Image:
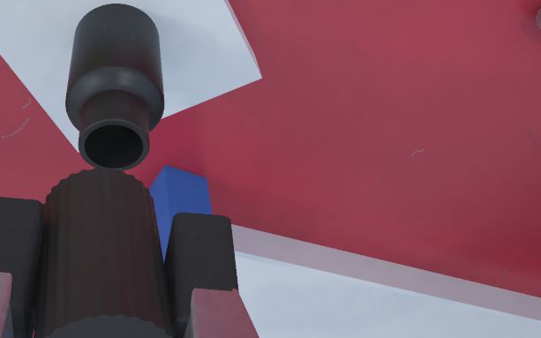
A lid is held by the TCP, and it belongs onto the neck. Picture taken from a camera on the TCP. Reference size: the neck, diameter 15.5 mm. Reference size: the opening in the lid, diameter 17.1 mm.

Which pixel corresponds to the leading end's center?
(98, 211)
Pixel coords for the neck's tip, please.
(113, 147)
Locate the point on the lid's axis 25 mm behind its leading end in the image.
(104, 327)
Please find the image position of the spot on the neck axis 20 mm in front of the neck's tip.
(111, 220)
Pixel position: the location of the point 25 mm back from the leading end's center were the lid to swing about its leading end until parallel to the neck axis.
(92, 336)
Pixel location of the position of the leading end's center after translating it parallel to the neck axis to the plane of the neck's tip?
(102, 147)
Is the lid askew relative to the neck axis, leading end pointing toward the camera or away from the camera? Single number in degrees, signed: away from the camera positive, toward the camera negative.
5
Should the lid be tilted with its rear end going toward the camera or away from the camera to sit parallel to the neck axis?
away
